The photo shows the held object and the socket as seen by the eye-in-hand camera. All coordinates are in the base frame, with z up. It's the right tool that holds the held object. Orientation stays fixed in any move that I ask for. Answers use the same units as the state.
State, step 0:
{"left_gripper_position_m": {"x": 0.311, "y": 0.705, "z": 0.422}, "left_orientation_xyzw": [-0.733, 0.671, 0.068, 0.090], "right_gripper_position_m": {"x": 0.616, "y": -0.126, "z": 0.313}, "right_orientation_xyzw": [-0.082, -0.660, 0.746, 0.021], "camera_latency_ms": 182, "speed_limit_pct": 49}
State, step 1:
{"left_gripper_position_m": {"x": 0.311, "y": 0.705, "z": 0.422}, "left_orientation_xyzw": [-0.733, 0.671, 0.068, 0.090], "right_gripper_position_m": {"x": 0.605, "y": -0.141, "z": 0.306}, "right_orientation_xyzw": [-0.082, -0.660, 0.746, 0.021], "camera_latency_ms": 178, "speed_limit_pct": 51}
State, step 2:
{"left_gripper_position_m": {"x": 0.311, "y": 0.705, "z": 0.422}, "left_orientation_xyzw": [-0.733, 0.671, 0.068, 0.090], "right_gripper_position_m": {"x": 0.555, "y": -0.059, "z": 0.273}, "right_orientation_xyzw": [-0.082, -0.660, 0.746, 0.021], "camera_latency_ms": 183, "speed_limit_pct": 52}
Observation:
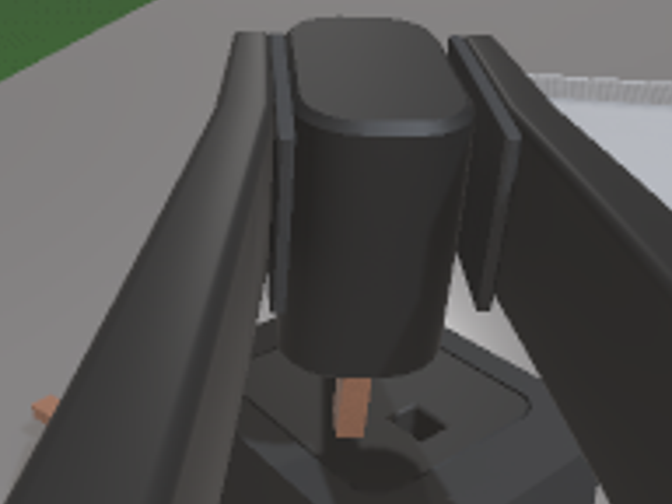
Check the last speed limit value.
52%

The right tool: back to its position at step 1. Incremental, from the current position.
{"x": 0.050, "y": -0.082, "z": 0.033}

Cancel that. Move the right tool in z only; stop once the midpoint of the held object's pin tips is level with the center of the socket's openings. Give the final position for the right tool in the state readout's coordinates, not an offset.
{"x": 0.555, "y": -0.059, "z": 0.270}
